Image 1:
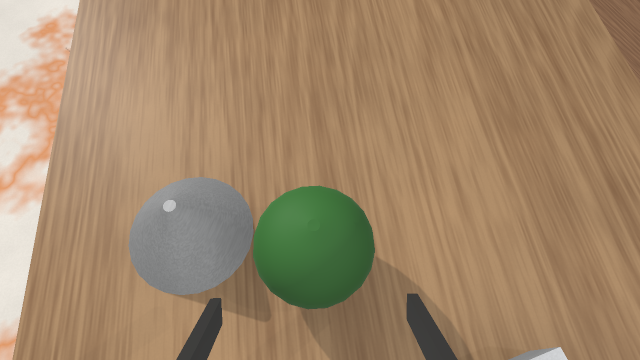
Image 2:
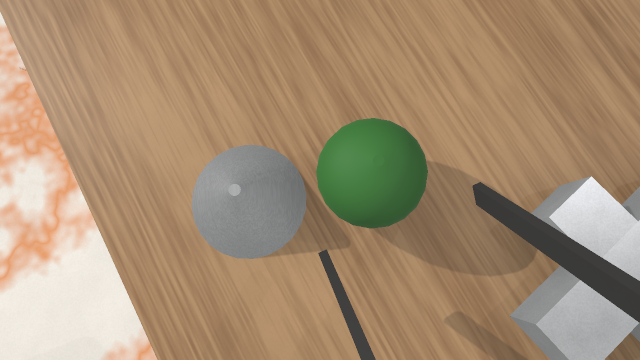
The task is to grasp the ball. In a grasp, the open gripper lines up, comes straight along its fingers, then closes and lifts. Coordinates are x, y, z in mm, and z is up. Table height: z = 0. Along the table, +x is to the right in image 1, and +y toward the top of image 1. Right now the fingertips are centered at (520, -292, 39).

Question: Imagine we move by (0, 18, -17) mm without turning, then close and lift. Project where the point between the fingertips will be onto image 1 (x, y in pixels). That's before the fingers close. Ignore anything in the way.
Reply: (315, 268)

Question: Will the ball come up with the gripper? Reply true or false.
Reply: true
